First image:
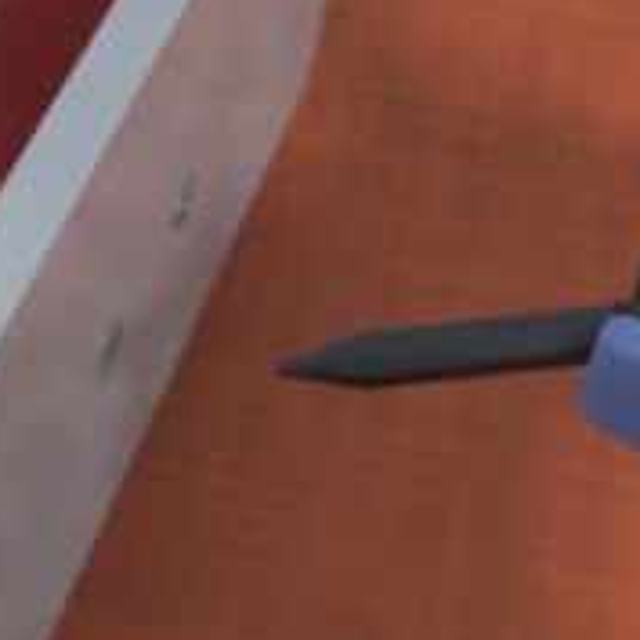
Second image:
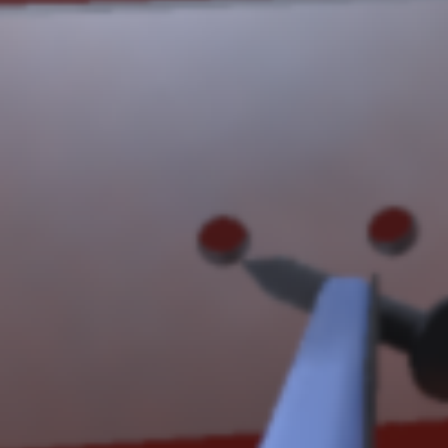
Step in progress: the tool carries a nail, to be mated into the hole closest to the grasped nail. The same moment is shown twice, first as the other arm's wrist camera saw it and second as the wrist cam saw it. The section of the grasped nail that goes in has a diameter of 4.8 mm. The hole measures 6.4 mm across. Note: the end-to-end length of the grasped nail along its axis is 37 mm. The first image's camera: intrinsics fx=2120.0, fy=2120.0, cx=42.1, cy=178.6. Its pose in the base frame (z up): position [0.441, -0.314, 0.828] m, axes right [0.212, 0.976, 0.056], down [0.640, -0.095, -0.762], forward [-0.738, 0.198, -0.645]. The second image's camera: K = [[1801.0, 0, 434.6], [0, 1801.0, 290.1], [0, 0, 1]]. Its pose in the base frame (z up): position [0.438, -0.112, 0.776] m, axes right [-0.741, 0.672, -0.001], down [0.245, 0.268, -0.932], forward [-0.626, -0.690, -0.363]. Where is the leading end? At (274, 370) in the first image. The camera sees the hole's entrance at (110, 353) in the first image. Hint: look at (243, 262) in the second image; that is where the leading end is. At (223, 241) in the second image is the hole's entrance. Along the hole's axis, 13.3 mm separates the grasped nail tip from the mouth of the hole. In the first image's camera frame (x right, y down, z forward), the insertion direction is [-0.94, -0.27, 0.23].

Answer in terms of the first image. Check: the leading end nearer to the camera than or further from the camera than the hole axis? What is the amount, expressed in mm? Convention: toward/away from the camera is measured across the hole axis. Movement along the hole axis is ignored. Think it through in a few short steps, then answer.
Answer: The first image: leading end at (274, 370), hole at (110, 353)
The second image: leading end at (243, 262), hole at (223, 241)
Let g be the gap along the axis, d the offset away from the first image's camera, and s the offset downward in the first image
s ≈ -2.5 mm
In the first image it looks 12.9 mm out along the axis: 0.98 g + 0.18 d = 12.9
In the second image it looks 2.7 mm out along the axis: 0.34 g + 0.74 d + 0.58 s = 2.7
Solving: g = 13.3 mm, d = -0.5 mm
=> 0.5 mm nearer

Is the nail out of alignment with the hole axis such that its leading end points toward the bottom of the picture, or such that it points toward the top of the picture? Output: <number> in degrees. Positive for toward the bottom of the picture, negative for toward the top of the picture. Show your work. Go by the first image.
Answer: Leading end at (274, 370)
20 mm back along its center line: (513, 343)
If it were straight, that would be at (520, 443)
The difference has a component of 95.8 px toward the top of the picture
At about 12.54 px/mm, that's 95.8 / 12.54 = 7.6 mm
Its rear end leans asin(7.6 / 20) = 22° that way, so its leading end points toward the bottom of the picture
=> 22

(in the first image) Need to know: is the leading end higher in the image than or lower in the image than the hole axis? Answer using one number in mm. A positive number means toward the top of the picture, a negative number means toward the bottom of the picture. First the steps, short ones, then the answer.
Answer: Leading end at (274, 370), hole at (110, 353)
Gap along the axis ≈ 13.3 mm
Pushed straight in, it lands at (118, 323)
Its miss has a component of 30.9 px toward the top of the picture
Scale that way ≈ 12.25 px/mm
Offset = 30.9 / 12.25 = 2.5 mm
=> 2.5

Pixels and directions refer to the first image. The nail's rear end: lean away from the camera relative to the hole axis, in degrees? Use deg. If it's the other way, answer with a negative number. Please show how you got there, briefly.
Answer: If it were straight, the nail would be seen about 84° from end-on
It's seen about 103° from end-on
Its rear end leans 103 - 84 = 19° further from the camera, so its leading end points nearer to the camera
=> 19
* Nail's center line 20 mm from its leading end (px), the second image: (350, 306)
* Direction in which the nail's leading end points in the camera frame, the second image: [-0.63, -0.23, 0.74]
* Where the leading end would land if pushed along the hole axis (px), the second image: (235, 223)
